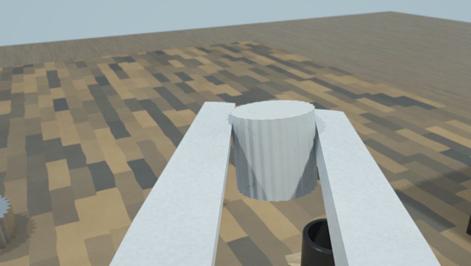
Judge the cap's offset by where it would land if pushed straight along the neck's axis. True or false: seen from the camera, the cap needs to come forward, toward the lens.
True
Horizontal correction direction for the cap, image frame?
right
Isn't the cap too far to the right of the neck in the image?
No
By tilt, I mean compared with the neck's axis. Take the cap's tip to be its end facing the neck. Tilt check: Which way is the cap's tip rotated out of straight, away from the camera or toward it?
The tip is rotated 7° toward the camera.
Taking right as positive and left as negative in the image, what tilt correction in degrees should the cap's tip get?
-5°
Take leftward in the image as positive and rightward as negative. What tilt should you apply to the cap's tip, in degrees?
5°
